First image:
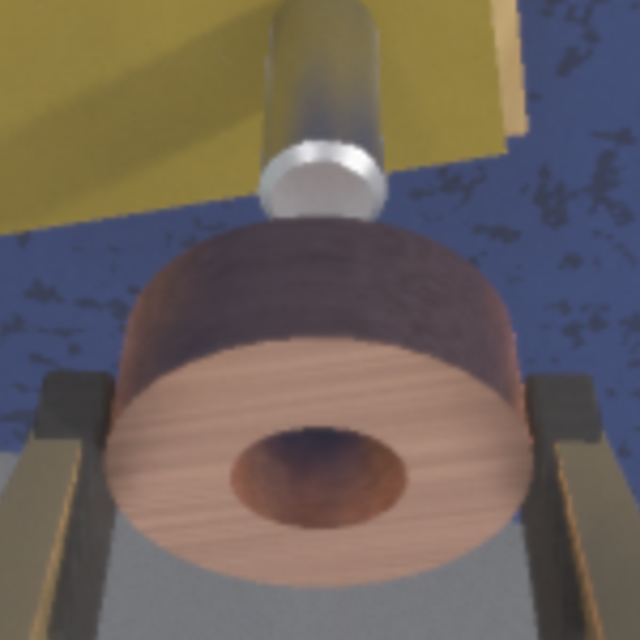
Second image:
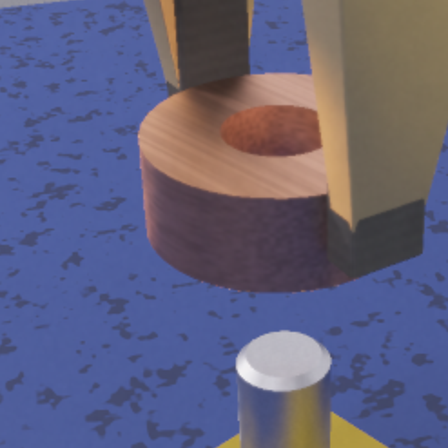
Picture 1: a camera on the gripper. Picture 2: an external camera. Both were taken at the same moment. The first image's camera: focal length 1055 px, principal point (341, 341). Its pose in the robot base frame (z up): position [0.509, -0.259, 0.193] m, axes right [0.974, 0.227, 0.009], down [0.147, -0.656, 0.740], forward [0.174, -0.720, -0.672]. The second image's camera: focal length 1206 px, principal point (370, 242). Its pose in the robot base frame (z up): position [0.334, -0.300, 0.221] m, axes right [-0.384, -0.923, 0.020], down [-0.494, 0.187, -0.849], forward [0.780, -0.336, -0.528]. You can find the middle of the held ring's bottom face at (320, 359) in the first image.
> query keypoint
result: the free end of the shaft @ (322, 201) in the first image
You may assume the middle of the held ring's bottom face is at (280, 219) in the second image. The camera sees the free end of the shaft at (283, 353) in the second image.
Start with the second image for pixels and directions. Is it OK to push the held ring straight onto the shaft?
Yes. It's lined up and straight, so slide it straight on.
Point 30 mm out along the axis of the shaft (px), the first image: (321, 340)
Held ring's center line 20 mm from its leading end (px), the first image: (319, 480)
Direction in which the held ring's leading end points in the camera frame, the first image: [-0.01, -0.74, 0.67]
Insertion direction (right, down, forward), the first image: [-0.01, -0.74, 0.67]
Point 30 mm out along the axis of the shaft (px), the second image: (280, 235)
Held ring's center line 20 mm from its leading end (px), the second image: (278, 130)
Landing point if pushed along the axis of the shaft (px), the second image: (283, 354)
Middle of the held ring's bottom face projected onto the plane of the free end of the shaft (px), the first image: (321, 200)
